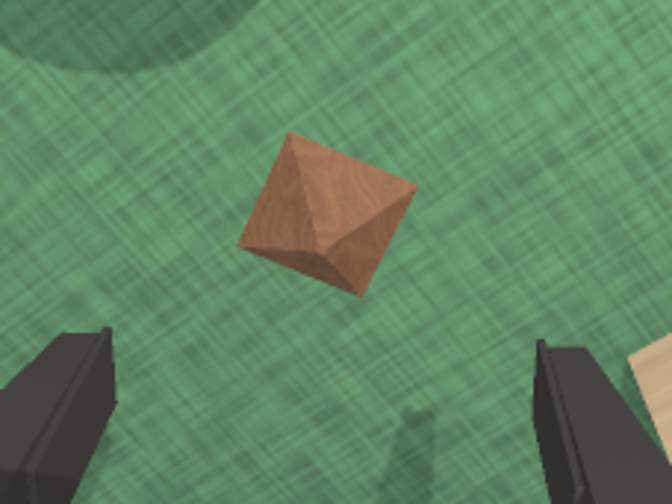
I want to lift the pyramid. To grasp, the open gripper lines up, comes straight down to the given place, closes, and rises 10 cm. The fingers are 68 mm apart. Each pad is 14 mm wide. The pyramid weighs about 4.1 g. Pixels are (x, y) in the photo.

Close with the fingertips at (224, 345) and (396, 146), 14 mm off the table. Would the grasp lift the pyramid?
No.
